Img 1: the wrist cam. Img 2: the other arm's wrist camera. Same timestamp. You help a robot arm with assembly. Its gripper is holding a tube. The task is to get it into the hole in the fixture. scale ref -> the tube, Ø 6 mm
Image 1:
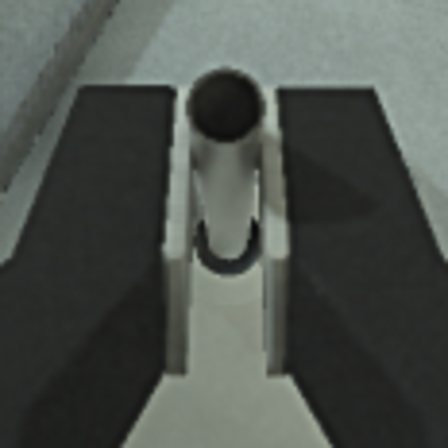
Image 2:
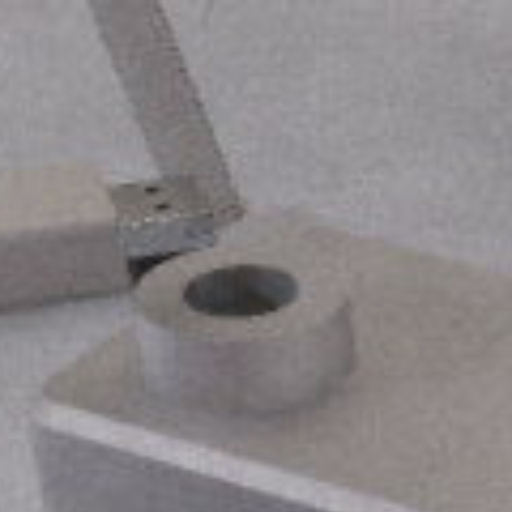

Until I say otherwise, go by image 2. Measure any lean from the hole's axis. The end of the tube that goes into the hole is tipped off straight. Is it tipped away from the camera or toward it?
toward
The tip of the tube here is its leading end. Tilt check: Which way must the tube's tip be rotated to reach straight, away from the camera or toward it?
The tip must be rotated 9° away from the camera.
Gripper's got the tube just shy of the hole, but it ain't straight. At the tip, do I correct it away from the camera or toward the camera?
Away
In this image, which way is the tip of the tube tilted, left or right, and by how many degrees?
Right, 16 degrees
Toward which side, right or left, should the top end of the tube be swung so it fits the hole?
right
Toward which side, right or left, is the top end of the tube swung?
left
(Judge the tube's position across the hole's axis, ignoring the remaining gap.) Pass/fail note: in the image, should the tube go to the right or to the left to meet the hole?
To the right
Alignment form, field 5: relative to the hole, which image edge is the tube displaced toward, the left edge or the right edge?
Left edge
